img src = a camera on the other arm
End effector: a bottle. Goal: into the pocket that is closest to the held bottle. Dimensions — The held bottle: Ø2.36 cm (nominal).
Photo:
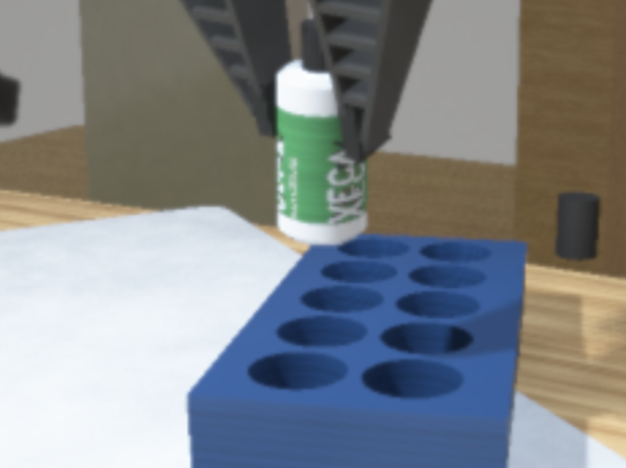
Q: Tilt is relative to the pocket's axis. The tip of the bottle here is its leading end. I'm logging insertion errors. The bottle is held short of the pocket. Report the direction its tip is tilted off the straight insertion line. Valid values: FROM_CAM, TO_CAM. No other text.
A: FROM_CAM

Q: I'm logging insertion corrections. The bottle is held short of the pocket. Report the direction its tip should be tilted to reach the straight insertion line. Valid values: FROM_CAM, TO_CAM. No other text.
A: TO_CAM

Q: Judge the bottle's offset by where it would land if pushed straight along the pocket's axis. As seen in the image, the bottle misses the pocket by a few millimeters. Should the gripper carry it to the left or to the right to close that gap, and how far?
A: To the left, 7.4 mm
